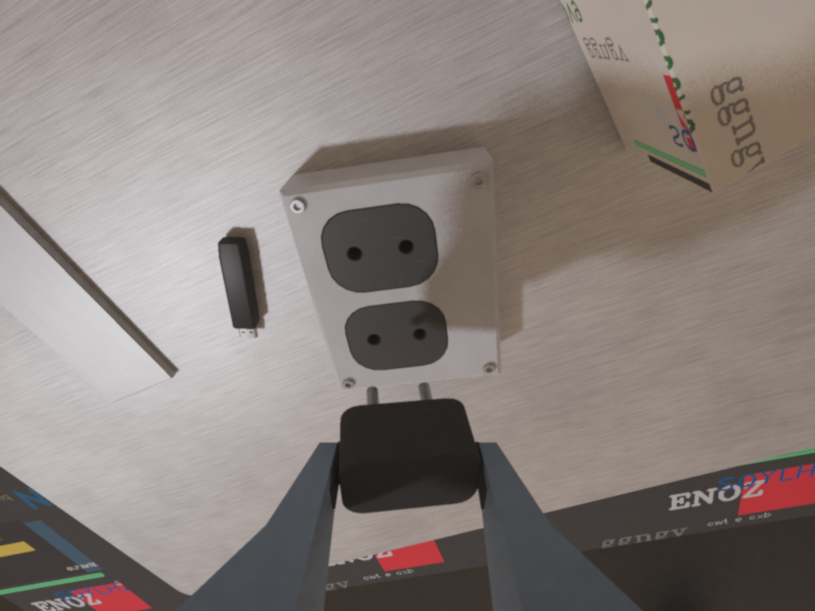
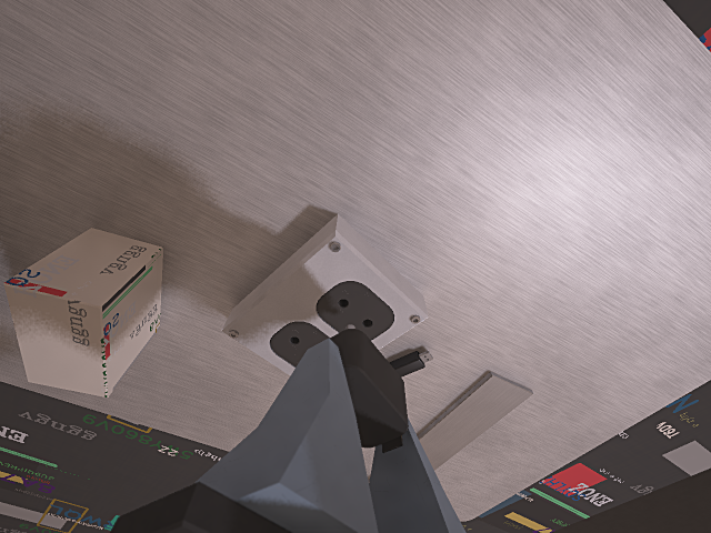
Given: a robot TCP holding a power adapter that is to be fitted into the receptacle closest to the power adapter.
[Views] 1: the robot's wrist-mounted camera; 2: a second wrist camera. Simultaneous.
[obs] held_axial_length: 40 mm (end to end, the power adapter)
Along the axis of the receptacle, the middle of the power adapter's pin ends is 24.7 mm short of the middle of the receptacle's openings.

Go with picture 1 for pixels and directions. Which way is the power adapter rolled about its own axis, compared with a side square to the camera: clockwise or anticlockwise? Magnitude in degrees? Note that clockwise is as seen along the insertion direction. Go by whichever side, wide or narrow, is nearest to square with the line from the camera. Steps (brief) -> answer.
Across its tip, its midline runs from (366, 390) to (429, 385)
Square to the camera, that would run from (366, 392) to (429, 383)
So it's rolled about 5° clockwise
=> 5 deg clockwise
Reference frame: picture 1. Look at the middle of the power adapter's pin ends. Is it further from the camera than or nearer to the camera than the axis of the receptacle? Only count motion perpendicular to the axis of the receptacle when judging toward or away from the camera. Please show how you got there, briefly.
Picture 1: tip at (398, 387), receptacle at (397, 337)
Picture 2: tip at (362, 341), receptacle at (355, 313)
Let g be the gap along the axis, d the offset away from picture 1's camera, and s the offset to the right in picture 1
s ≈ 1.0 mm
In picture 1 it looks 18.4 mm out along the axis: 0.59 g + 0.81 d = 18.4
In picture 2 it looks 13.1 mm out along the axis: 0.64 g - 0.43 d - 0.64 s = 13.1
Solving: g = 24.7 mm, d = 4.8 mm
=> further
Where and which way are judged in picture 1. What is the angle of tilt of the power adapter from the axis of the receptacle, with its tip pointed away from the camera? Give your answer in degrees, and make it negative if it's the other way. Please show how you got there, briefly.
Tip at (398, 387)
30 mm back along its center line: (407, 456)
If it were straight, that would be at (396, 455)
The difference has a component of 1.4 px further from the camera
At about 2.16 px/mm, that's 1.4 / 2.16 = 0.6 mm
Its back end leans asin(0.6 / 30) = 1° that way, so its tip points nearer to the camera
=> -1
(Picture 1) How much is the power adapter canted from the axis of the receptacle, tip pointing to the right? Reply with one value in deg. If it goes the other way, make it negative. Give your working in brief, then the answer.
Tip at (398, 387)
30 mm back along its center line: (407, 456)
If it were straight, that would be at (396, 455)
The difference has a component of 11.0 px to the right
At about 3.25 px/mm, that's 11.0 / 3.25 = 3.4 mm
Its back end leans asin(3.4 / 30) = 7° that way, so its tip points to the left
=> -7
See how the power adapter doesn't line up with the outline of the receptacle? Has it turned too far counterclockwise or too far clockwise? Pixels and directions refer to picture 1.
clockwise
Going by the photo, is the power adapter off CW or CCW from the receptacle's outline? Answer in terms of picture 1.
It's off 8° CW.
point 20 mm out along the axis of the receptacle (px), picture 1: (396, 369)
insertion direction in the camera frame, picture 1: [0.00, -0.52, 0.85]
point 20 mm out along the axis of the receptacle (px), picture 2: (355, 339)
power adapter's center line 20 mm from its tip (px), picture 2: (360, 371)
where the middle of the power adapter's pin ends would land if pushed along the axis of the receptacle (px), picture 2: (362, 308)
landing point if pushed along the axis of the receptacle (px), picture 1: (399, 346)
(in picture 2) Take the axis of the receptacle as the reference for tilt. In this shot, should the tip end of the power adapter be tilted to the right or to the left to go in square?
It should be tilted to the left.
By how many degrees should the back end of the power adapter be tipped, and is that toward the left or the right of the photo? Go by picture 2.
2°, toward the right.
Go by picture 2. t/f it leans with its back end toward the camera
true
